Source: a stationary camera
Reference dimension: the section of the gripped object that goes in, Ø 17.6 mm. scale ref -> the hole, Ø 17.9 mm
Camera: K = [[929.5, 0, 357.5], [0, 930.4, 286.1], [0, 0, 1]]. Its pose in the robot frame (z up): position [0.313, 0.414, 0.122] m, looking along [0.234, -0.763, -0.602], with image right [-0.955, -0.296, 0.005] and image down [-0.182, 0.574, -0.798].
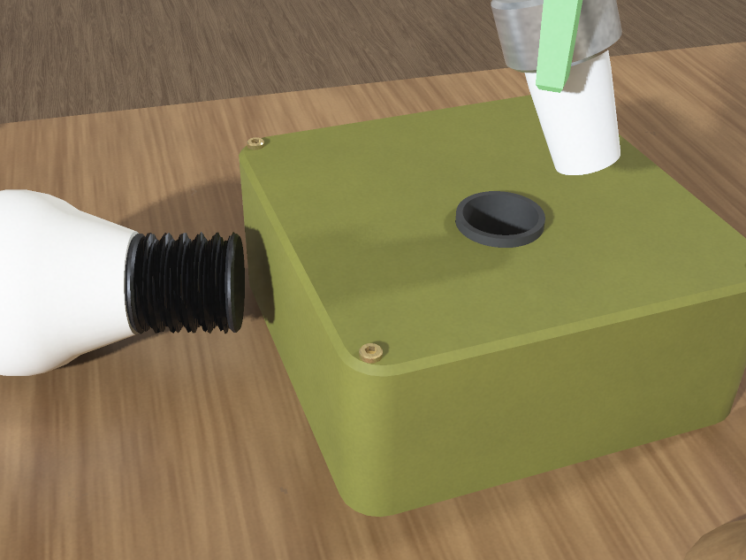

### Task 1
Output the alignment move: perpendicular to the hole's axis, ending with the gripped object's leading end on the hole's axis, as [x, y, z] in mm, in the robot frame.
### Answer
[17.5, 4.1, 0.0]

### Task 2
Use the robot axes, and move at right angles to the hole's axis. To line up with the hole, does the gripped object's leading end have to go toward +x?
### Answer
Yes

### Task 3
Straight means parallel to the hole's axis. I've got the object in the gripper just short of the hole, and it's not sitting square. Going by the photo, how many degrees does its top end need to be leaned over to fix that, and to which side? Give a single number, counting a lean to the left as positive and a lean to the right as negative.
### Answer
-20°

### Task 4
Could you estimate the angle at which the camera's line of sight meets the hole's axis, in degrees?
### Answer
58

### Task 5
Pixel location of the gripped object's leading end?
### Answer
[587, 159]

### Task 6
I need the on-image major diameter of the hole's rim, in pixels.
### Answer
76

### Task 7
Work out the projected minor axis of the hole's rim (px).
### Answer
40

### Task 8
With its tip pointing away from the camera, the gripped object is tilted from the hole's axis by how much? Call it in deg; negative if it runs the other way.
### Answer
-4

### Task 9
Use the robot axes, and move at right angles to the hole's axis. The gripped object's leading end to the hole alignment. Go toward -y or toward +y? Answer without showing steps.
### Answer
+y

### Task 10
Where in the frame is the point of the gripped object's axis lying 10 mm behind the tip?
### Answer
[578, 119]

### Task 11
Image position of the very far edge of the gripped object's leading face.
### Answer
[589, 146]

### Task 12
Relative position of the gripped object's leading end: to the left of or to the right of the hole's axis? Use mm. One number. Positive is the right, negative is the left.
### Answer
18

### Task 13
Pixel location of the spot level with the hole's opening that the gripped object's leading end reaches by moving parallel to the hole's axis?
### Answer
[577, 217]

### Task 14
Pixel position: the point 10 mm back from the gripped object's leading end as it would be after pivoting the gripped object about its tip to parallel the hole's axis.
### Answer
[594, 119]

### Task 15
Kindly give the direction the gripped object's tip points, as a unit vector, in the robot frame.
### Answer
[-0.34, 0.04, -0.94]
